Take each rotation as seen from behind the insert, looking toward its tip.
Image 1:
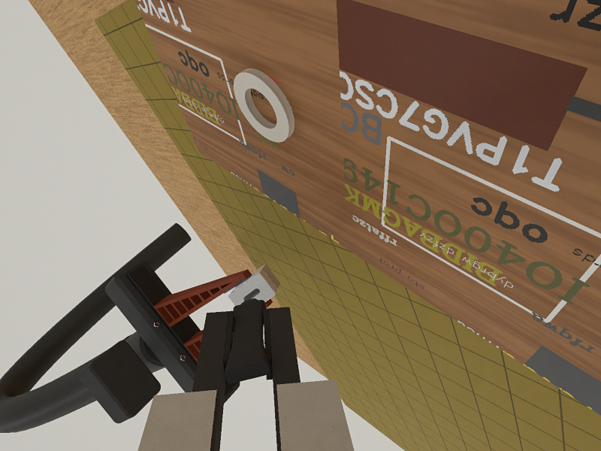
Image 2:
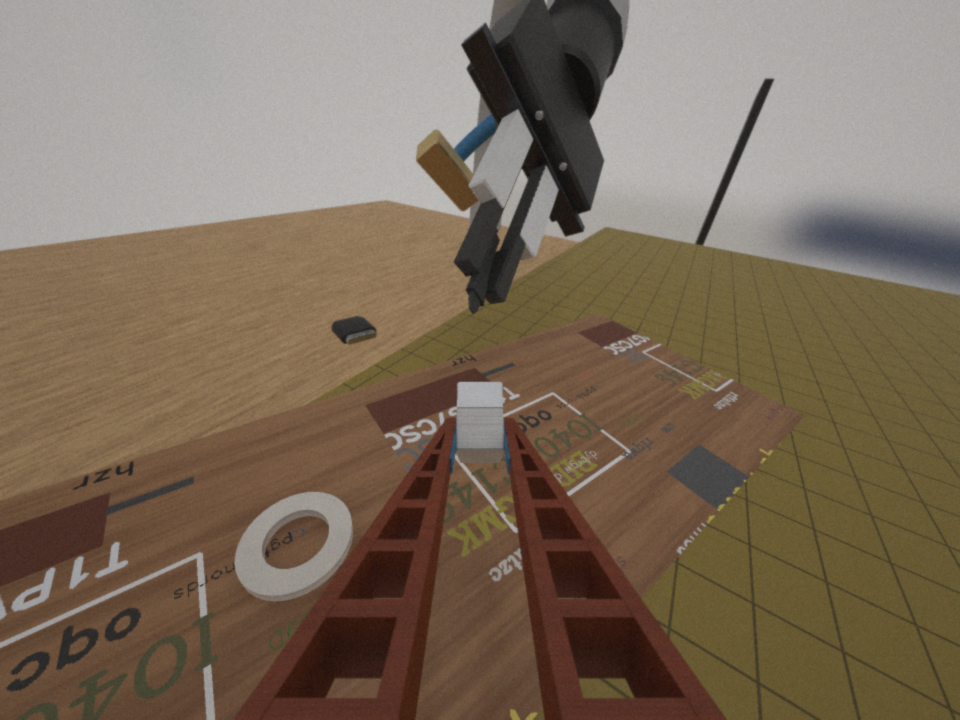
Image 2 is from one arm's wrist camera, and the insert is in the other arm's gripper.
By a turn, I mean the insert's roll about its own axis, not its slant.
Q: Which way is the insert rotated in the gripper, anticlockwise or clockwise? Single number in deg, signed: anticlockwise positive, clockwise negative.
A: 10

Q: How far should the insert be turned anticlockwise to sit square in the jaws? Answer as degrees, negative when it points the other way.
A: -10
